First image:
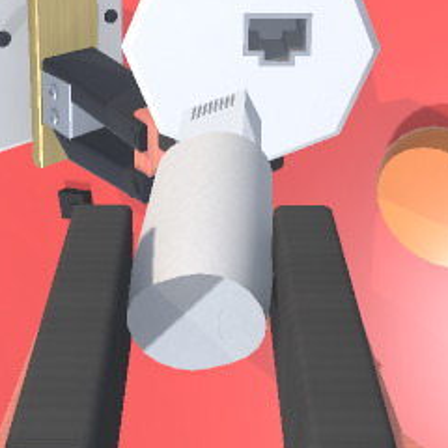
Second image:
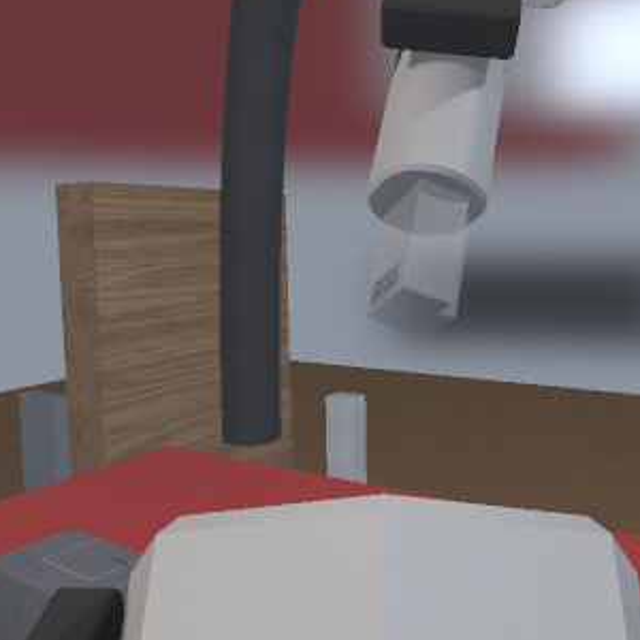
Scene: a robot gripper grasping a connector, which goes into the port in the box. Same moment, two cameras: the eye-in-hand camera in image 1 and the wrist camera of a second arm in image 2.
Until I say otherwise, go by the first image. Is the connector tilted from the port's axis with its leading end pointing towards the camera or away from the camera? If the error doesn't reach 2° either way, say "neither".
Towards

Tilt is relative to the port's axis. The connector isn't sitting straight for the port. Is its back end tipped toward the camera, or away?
Away

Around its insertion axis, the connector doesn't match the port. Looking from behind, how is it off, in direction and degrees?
Counter-clockwise by 25°

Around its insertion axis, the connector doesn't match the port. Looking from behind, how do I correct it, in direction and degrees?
Clockwise by 25°

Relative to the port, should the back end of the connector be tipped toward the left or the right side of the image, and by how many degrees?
Toward the right side, 8 degrees

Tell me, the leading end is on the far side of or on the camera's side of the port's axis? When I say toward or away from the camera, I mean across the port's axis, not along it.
Far side

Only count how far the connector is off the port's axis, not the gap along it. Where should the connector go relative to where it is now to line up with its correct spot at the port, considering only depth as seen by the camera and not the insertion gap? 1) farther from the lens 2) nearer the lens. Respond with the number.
2
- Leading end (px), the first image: (222, 114)
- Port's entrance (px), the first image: (277, 34)
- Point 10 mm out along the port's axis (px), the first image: (283, 49)
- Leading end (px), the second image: (405, 311)
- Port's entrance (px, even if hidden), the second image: (355, 564)
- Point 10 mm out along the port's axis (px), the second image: (356, 478)
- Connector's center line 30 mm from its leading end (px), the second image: (441, 112)
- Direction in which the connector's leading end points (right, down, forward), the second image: [-0.18, 0.90, -0.40]
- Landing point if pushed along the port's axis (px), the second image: (409, 542)
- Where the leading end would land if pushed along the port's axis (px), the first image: (218, 61)
